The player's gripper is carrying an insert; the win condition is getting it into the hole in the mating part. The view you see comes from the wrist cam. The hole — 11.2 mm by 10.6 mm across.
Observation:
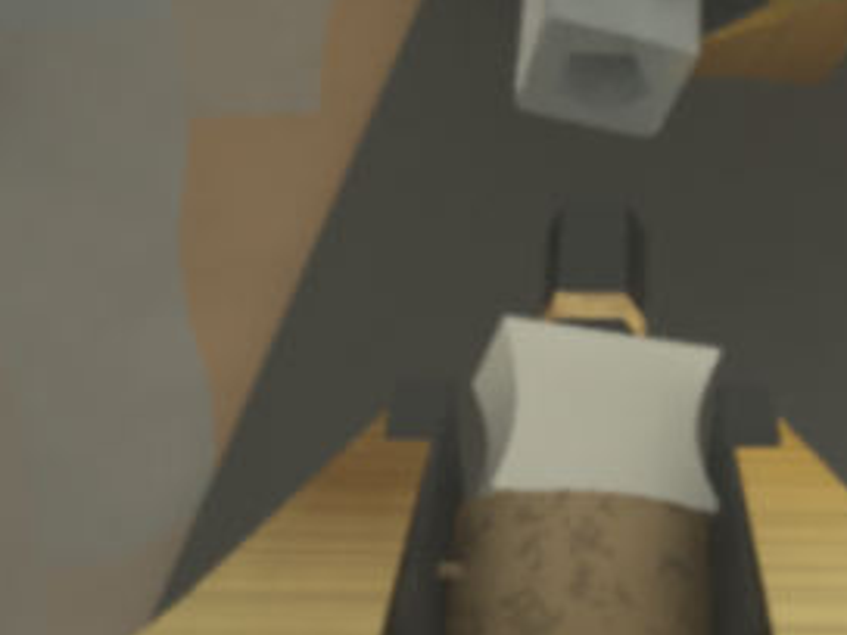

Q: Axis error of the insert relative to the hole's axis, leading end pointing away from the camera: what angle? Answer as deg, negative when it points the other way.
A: 0
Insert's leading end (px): (596, 221)
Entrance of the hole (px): (603, 82)
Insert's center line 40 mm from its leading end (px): (580, 603)
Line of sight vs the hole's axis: 51 deg
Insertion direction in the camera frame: [0.03, -0.92, 0.39]
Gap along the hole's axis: 18.3 mm
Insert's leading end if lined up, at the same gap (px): (597, 221)
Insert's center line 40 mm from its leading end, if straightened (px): (579, 602)
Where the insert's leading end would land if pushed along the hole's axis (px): (603, 82)
